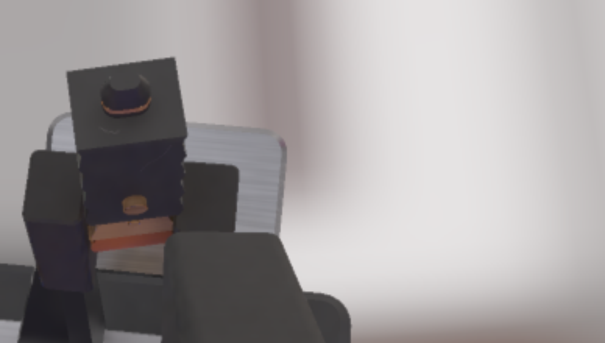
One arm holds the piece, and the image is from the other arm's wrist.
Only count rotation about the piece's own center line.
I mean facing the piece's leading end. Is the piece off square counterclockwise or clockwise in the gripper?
counterclockwise
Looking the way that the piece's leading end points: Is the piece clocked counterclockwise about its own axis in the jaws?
no
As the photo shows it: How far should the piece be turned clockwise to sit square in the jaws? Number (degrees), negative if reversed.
+13
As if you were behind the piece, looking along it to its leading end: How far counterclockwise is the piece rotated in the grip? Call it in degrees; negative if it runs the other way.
-13
